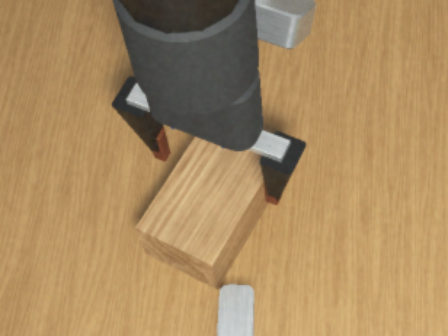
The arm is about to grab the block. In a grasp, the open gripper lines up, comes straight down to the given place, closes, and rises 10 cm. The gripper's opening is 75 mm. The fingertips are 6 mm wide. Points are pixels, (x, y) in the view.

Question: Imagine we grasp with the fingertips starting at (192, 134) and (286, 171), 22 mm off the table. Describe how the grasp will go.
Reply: It's held firmly, and lifts cleanly.
